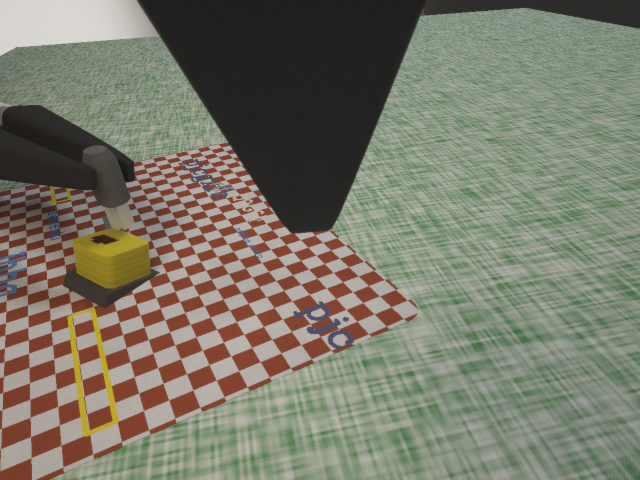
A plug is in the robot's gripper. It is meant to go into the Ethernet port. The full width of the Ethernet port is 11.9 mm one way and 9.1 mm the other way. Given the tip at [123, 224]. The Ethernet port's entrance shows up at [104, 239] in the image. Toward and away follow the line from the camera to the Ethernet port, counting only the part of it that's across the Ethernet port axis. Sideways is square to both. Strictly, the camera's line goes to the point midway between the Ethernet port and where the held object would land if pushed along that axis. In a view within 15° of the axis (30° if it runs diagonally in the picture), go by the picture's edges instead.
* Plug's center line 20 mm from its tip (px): [111, 191]
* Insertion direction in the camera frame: [-0.07, 0.92, 0.38]
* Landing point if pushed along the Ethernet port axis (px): [123, 230]
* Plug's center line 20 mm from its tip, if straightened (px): [120, 188]
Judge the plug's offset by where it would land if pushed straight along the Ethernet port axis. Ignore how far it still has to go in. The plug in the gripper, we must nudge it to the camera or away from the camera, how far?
To the camera, 10 mm.
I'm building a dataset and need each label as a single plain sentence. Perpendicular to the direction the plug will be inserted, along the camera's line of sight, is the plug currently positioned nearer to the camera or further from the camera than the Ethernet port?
It is positioned further from the camera.
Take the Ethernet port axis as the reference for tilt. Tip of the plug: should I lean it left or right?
Left.
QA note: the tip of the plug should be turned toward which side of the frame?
Left
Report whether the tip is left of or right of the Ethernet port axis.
Right
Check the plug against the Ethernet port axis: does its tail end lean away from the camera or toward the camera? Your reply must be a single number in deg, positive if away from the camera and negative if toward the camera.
-8.6
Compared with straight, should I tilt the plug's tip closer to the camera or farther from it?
Closer to the camera.
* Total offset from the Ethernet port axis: 14 mm
